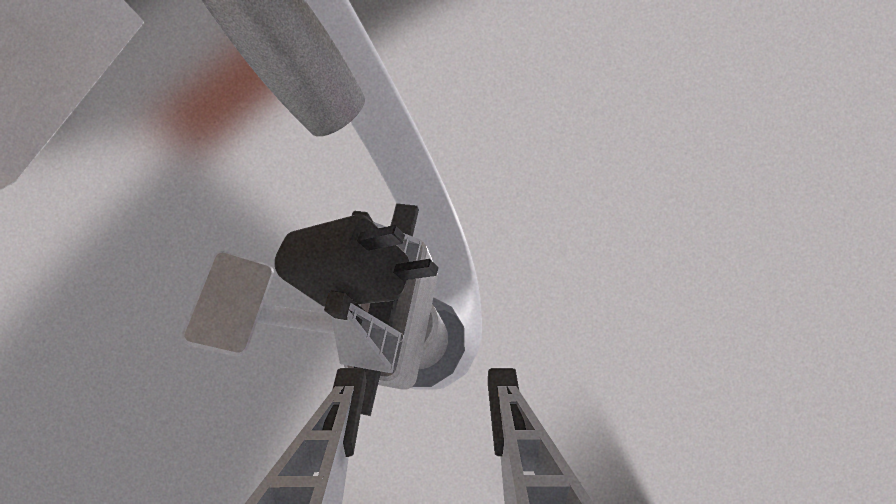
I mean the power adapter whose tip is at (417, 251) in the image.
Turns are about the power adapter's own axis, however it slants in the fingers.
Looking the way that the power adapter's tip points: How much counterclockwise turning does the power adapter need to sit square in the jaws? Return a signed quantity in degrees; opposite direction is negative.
-10.2
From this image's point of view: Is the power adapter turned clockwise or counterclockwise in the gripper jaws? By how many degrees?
10.2 degrees clockwise
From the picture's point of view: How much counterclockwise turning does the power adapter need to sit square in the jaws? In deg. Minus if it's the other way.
10.2
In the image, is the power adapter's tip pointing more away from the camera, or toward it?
toward
